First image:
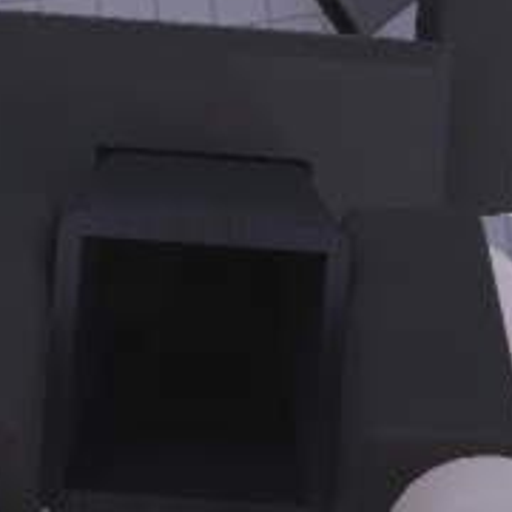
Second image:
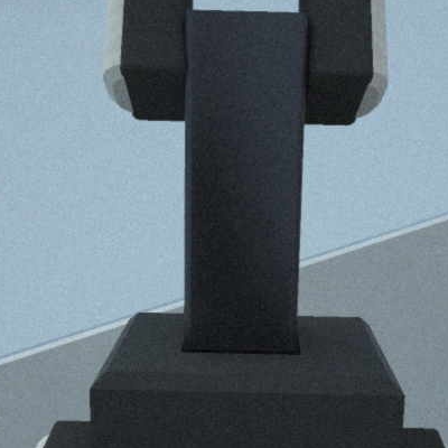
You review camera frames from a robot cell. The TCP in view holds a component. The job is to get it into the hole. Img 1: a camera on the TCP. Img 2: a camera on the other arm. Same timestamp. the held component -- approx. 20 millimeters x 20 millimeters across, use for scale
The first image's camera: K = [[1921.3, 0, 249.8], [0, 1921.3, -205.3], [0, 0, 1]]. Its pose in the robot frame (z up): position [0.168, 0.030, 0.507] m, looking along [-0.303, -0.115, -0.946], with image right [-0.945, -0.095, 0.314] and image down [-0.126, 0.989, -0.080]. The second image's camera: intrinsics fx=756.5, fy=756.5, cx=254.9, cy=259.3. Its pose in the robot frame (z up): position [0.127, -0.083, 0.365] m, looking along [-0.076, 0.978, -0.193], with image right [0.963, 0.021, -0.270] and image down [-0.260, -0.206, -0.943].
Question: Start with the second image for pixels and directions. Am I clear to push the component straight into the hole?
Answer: Yes. It's lined up and straight, so guide it straight in.
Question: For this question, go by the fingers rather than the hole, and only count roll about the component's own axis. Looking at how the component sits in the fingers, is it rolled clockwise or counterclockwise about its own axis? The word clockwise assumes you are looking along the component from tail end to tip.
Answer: clockwise
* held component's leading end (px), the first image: (198, 262)
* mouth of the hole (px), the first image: (196, 263)
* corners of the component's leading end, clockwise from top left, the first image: (103, 150), (307, 165), (293, 374), (86, 360)
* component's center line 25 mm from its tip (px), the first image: (197, 300)
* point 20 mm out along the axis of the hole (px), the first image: (195, 292)
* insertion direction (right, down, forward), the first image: [-0.02, 0.11, 0.99]
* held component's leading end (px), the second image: (240, 333)
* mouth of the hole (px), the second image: (241, 335)
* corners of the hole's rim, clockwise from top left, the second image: (190, 318), (294, 320), (301, 355), (180, 352)
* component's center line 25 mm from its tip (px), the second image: (243, 201)
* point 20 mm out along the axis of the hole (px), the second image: (243, 230)
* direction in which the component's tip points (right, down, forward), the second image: [-0.02, 0.98, 0.21]
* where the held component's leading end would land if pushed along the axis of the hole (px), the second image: (240, 335)
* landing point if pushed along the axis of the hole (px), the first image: (198, 261)
